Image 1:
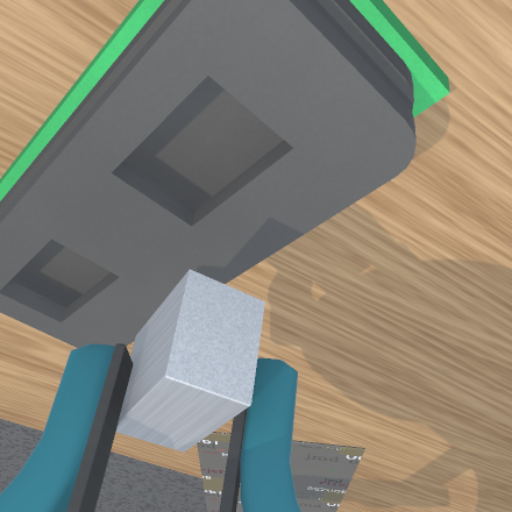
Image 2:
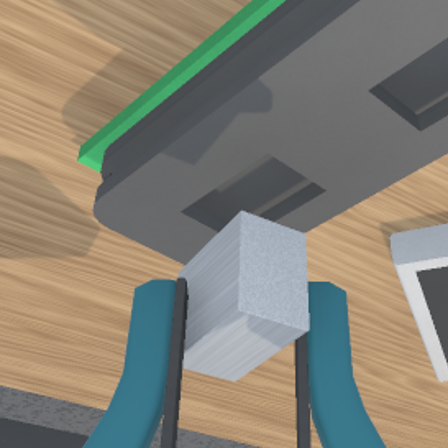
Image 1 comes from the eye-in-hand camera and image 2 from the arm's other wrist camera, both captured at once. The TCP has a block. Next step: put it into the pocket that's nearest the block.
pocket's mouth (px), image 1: (198,161)
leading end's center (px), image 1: (197,318)
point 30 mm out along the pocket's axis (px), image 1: (166,291)
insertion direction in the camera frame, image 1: [0.08, -0.83, 0.55]
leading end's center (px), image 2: (239,253)
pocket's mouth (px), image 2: (252,201)
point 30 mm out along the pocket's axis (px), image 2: (249,317)
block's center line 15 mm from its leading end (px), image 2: (237,322)
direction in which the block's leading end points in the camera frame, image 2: [0.01, -0.75, 0.66]
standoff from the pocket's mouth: 24.2 mm
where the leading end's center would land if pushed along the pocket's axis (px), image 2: (242,158)
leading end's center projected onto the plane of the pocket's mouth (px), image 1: (217,221)
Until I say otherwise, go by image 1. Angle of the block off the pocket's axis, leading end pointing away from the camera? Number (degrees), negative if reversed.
0
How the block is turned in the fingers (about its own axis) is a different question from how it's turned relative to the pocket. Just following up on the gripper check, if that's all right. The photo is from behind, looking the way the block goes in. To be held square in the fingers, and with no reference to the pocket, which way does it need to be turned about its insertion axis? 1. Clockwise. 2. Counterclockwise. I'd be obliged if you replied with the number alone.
2
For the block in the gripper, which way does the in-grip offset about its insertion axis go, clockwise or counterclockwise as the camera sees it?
clockwise
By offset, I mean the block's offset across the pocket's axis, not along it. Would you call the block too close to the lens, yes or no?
No
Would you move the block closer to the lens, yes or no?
Yes
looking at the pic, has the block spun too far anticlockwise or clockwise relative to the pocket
anticlockwise
